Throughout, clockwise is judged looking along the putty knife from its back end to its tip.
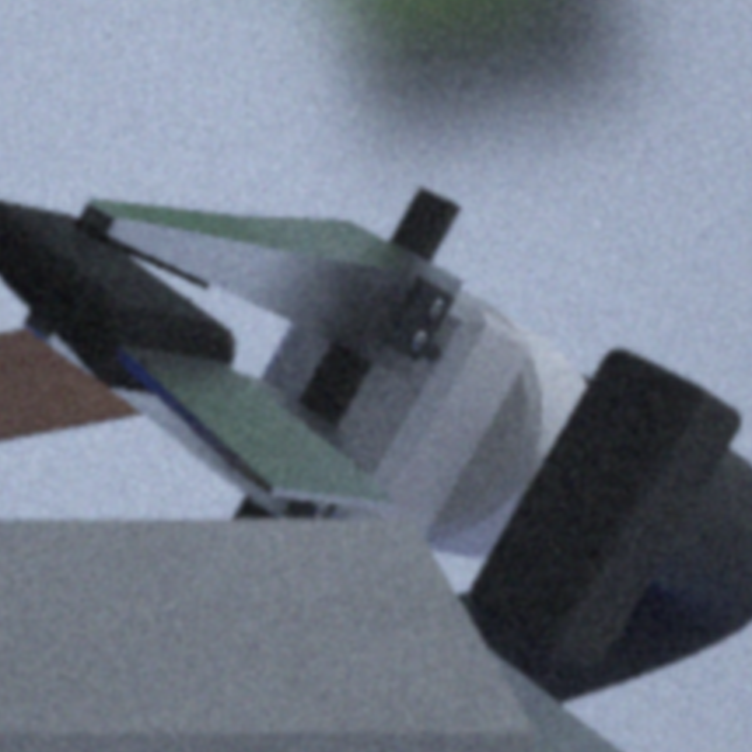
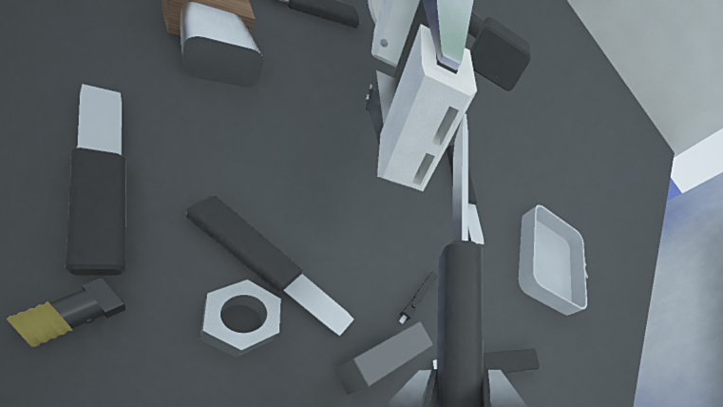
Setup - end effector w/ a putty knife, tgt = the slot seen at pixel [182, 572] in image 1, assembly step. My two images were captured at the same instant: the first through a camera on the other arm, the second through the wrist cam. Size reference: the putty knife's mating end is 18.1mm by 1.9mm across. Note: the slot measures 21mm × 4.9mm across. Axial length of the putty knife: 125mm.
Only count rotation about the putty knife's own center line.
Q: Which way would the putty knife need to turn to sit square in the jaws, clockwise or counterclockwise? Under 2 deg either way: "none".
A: Counterclockwise
